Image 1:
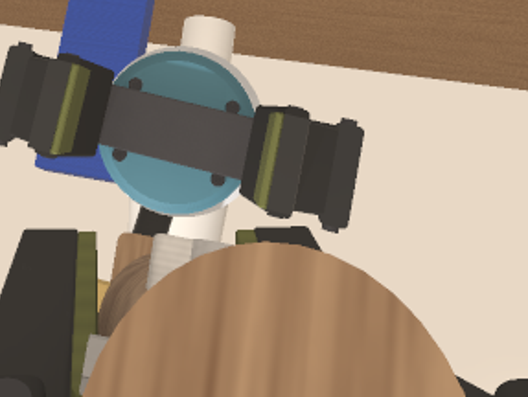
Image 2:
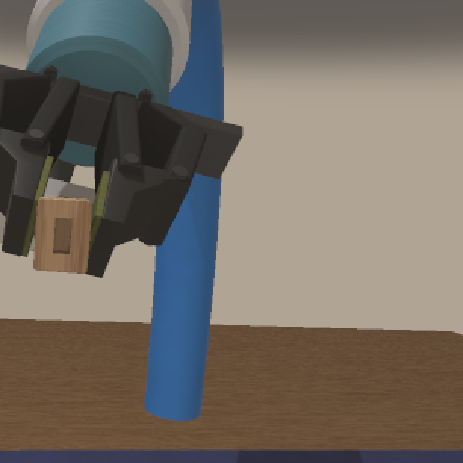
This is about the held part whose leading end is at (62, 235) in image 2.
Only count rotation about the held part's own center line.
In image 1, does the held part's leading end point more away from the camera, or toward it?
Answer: Away
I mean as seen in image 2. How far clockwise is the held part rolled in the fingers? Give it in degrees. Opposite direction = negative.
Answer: -11.0
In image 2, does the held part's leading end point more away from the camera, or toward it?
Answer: Toward
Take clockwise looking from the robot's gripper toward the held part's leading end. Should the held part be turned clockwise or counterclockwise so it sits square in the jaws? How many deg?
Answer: Counterclockwise, 11.0 degrees
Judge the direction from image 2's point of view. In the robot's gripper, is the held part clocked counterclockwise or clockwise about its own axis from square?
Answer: Counterclockwise
